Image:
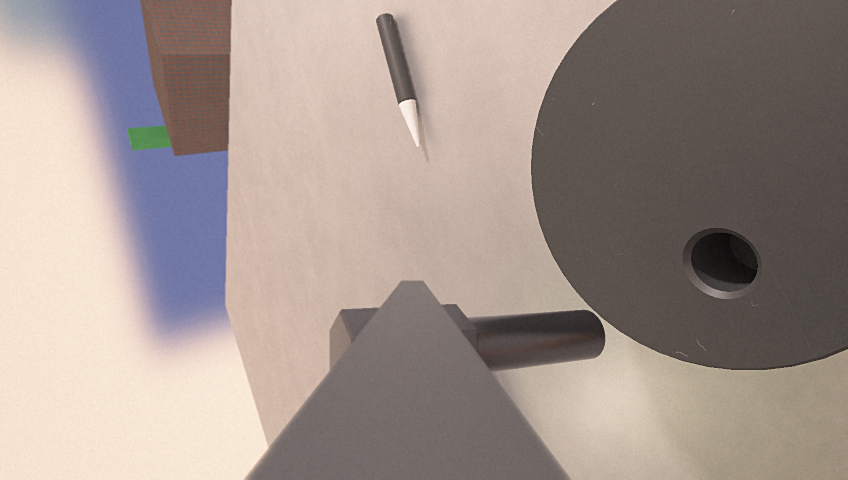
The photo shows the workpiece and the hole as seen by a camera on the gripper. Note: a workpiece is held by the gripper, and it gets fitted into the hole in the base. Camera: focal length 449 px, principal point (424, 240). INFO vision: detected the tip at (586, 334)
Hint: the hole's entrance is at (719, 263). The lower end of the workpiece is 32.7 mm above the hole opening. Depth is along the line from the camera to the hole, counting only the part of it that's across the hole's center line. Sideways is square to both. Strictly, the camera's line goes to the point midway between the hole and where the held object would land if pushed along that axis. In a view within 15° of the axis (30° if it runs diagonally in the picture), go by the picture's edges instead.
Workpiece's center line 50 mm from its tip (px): (420, 350)
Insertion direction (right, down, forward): [0.84, -0.21, 0.51]
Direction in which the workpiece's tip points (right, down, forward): [0.90, 0.02, 0.44]
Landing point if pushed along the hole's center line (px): (655, 300)
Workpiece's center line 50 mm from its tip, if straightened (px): (434, 407)

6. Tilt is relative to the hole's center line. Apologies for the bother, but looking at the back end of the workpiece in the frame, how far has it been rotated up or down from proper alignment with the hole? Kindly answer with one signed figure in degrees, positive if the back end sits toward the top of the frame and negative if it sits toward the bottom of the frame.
+14°

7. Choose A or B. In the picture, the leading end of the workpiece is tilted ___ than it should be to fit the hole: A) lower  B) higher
A

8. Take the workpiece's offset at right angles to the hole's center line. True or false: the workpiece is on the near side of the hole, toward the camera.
False

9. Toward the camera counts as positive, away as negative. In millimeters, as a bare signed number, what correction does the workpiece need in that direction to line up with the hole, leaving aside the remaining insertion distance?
23.4
